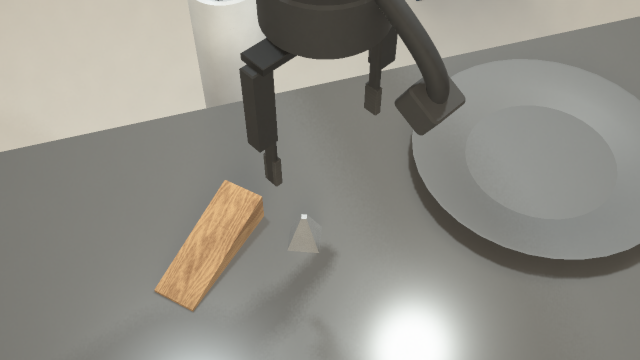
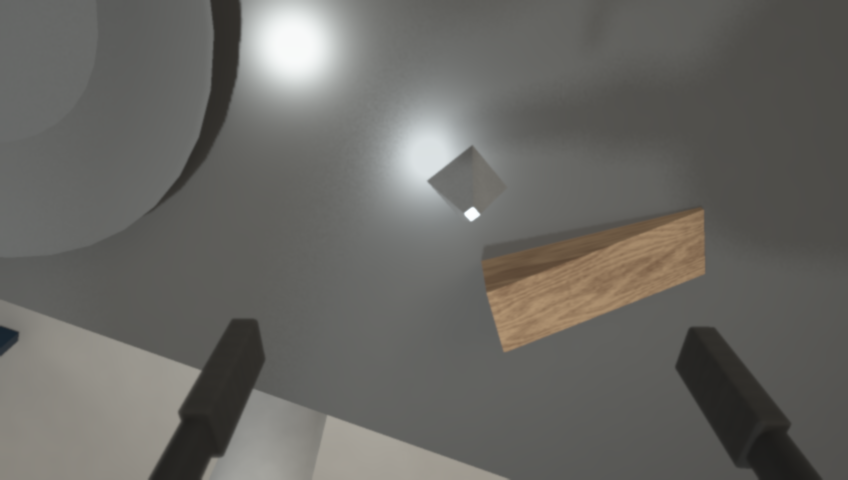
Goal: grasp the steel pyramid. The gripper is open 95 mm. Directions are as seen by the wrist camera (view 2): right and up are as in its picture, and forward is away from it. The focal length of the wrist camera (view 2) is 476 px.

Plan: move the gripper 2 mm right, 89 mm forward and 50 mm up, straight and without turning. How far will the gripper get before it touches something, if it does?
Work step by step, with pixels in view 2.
Path of the gripper's tip: (470, 343) to (453, 176)
Height above the table: 134 mm to 32 mm
Nothing is in the way.
Answer: All the way
